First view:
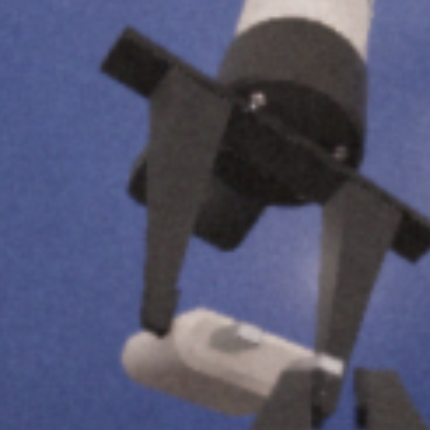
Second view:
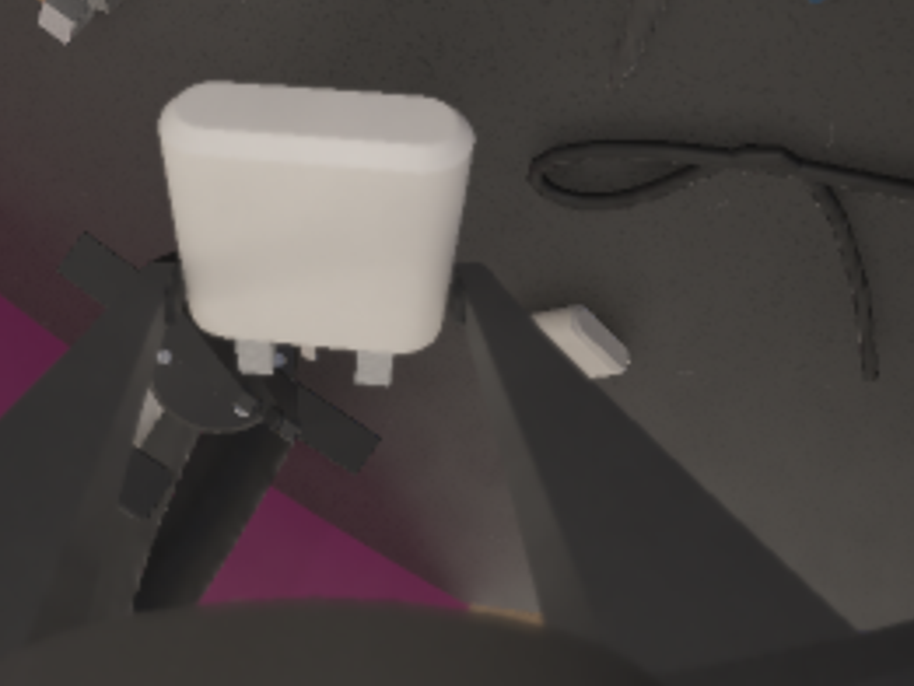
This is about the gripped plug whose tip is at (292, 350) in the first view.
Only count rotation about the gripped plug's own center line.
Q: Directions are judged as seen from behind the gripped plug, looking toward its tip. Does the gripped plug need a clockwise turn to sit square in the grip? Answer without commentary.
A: no

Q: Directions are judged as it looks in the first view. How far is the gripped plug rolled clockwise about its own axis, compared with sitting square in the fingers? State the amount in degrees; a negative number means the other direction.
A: -7

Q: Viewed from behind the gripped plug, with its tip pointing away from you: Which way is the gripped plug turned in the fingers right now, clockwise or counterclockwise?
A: clockwise

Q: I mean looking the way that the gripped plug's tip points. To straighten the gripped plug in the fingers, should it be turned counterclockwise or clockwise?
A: counterclockwise
